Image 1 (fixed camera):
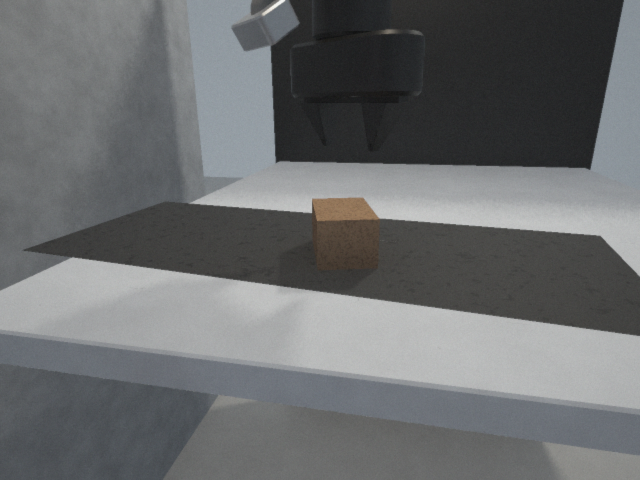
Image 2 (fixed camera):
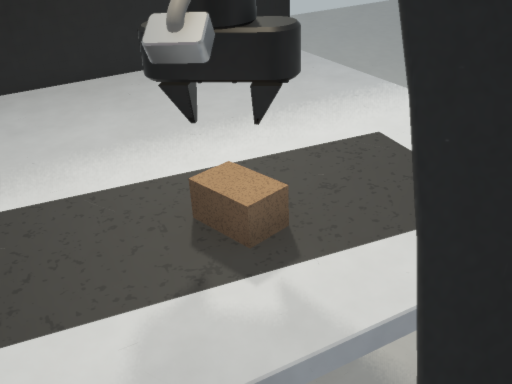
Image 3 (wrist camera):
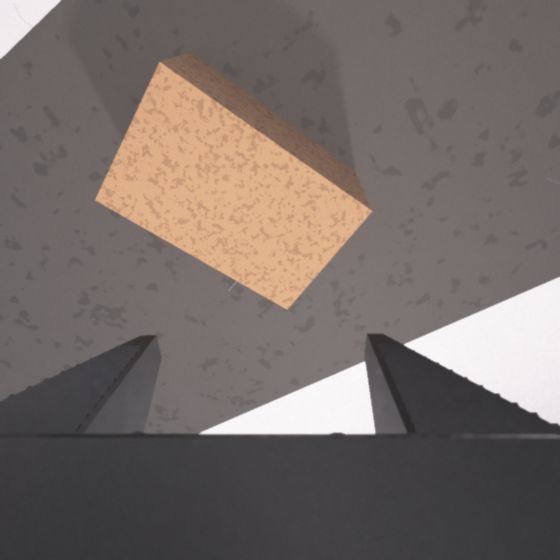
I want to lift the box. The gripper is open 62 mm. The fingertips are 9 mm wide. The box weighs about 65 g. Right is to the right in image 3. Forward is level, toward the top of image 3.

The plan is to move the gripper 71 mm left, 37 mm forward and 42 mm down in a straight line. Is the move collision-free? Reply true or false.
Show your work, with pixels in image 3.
Path of the gripper's tip: (261, 345) to (59, 177)
Height above the table: 106 mm to 64 mm
Nothing is in the way.
Answer: true
